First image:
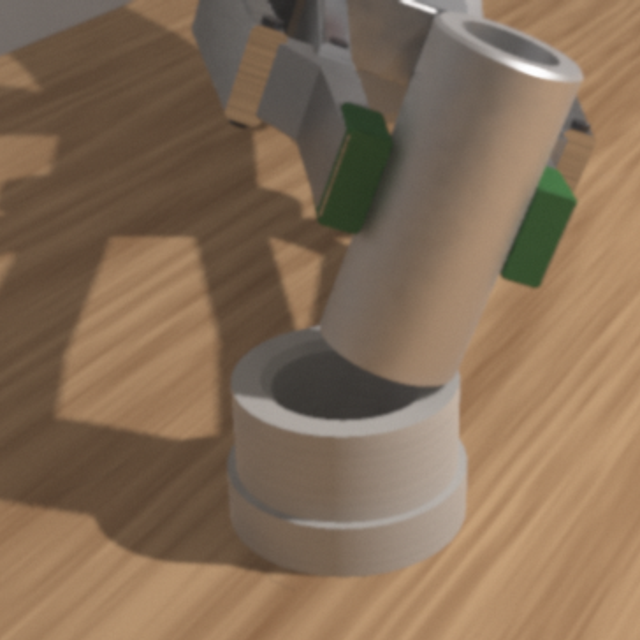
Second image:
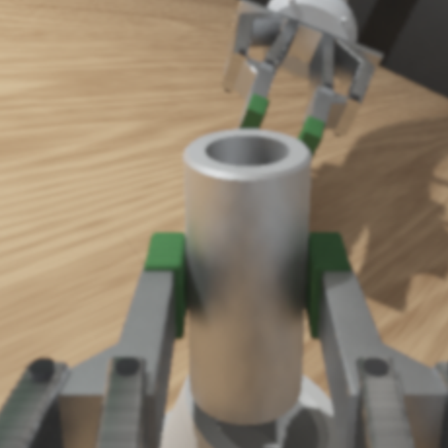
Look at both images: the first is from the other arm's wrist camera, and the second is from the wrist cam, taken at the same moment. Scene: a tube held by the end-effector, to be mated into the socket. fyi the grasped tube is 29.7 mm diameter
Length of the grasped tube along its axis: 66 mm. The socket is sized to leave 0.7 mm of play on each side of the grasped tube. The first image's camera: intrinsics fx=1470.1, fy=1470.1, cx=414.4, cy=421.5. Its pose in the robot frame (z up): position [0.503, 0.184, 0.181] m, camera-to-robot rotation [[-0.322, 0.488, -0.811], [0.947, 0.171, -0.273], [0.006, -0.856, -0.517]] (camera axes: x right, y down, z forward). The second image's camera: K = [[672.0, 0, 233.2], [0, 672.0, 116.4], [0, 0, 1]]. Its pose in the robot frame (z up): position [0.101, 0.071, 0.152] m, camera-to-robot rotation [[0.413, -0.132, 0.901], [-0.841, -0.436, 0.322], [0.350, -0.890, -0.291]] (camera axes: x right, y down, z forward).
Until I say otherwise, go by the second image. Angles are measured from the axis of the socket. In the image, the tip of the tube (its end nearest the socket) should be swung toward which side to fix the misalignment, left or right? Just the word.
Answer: left
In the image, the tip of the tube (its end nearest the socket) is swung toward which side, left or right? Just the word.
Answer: right
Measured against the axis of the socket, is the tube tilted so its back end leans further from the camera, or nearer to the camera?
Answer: nearer
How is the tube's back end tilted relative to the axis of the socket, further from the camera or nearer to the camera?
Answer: nearer
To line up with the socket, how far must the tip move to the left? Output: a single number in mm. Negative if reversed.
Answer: -9
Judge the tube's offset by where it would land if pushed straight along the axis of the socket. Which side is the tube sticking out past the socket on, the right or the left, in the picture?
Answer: left
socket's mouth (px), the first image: (345, 376)
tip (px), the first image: (388, 347)
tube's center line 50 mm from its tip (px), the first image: (478, 122)
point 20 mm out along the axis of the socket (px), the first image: (343, 289)
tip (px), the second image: (245, 382)
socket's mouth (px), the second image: (267, 411)
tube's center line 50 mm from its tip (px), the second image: (246, 212)
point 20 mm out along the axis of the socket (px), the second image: (296, 353)
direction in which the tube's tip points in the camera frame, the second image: [0.00, 0.95, 0.32]
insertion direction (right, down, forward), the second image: [-0.35, 0.89, 0.29]
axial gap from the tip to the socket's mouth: 7 mm
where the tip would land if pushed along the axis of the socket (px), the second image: (236, 401)
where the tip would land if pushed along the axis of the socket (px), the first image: (388, 375)
